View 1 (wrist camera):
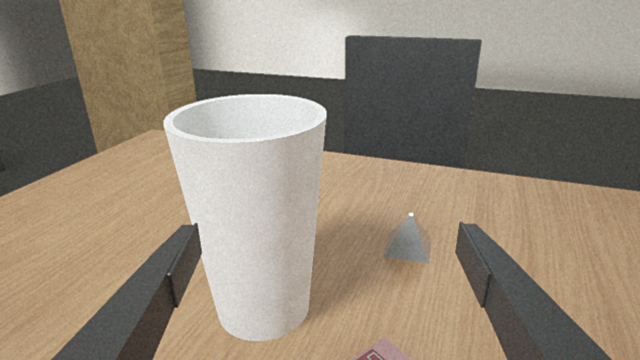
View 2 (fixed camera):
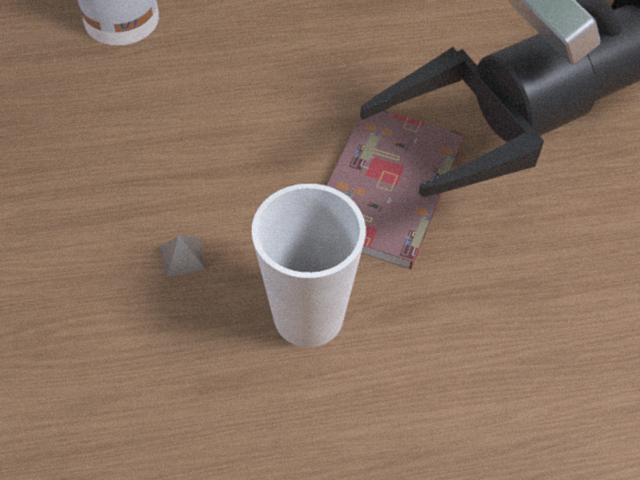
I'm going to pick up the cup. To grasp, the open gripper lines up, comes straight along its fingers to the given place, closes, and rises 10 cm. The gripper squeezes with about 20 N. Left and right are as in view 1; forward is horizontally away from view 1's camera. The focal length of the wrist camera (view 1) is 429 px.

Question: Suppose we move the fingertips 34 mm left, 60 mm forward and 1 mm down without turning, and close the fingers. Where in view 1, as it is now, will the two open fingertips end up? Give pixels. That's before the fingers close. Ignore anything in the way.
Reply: [155, 159] and [330, 158]

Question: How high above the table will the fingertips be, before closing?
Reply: 98 mm

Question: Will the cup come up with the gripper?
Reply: No

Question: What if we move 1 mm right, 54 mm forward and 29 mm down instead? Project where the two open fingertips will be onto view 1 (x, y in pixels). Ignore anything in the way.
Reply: [244, 226] and [414, 226]

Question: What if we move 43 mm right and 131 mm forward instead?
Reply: [336, 107] and [466, 106]

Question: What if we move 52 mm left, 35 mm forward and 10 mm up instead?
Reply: [72, 160] and [280, 158]
